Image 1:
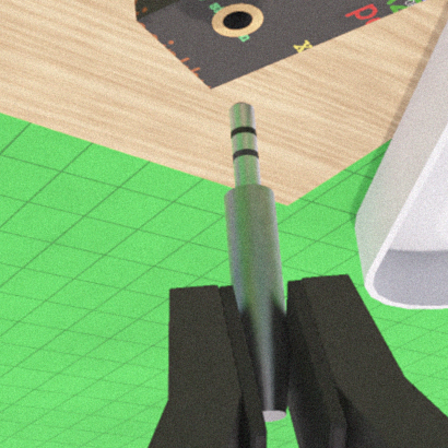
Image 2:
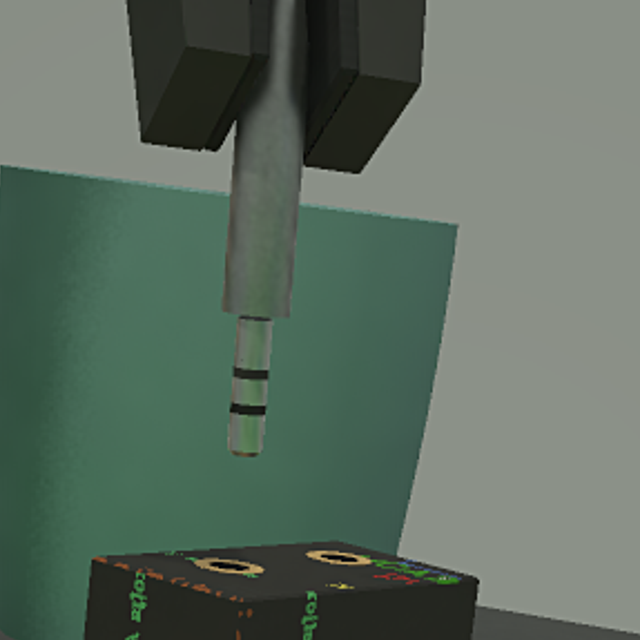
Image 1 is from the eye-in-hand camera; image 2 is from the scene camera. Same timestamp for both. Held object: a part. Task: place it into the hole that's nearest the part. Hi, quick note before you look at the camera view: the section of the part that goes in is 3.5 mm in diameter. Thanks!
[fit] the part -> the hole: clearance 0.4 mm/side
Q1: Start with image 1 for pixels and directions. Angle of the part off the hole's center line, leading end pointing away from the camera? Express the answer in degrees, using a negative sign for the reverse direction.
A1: 0

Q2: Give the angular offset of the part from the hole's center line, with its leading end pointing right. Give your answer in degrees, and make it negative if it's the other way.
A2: 2

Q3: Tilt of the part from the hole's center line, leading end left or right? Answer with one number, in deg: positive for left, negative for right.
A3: -2

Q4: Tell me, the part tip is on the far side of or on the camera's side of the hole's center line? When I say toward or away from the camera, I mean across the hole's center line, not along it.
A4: Far side

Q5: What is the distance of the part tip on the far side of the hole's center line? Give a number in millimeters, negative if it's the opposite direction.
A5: 3
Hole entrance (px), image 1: (237, 20)
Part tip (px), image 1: (241, 106)
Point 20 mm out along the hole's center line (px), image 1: (254, 143)
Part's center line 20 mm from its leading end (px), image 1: (252, 237)
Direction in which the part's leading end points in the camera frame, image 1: [-0.07, -0.91, 0.40]
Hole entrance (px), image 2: (229, 566)
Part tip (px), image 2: (244, 454)
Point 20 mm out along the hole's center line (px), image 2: (251, 371)
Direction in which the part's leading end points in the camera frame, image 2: [-0.10, 0.97, 0.22]
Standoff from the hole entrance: 12 mm
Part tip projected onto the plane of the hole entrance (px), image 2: (231, 572)
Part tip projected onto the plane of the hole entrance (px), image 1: (231, 35)

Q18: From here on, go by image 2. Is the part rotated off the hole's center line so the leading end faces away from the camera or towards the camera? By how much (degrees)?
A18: 1° away

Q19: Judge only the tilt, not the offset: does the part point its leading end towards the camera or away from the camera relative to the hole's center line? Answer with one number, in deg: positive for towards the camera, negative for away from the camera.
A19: -1

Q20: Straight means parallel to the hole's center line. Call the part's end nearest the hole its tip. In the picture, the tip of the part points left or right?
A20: right

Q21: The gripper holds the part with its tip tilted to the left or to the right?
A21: The tip is tilted to the right.

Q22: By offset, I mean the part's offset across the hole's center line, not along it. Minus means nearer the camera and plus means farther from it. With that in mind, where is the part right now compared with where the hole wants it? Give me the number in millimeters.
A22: -3 mm

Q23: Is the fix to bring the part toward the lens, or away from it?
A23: Away from the lens, 3 mm.

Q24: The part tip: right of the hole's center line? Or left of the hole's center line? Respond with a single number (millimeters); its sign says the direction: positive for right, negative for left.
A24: 0

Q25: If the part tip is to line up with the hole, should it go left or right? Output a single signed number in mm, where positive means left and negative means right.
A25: 0
